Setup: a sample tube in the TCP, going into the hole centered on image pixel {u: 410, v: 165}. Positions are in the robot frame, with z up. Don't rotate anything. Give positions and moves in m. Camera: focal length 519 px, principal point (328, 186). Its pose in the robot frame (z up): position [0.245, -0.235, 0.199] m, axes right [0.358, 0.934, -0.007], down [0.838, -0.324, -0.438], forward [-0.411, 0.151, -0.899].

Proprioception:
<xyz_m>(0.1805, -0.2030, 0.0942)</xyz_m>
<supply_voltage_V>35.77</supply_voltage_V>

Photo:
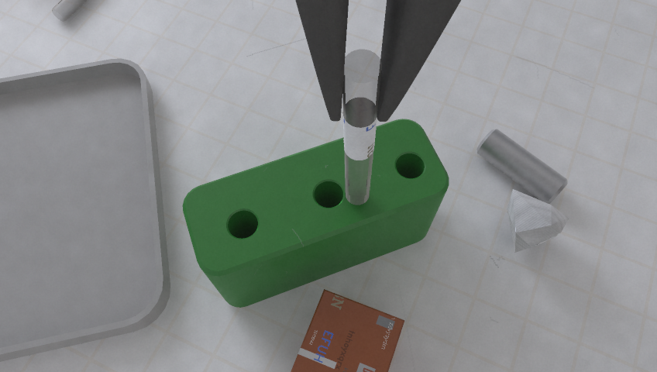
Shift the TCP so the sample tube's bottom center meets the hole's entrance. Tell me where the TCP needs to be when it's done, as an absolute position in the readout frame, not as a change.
(0.1758, -0.1803, 0.0926)
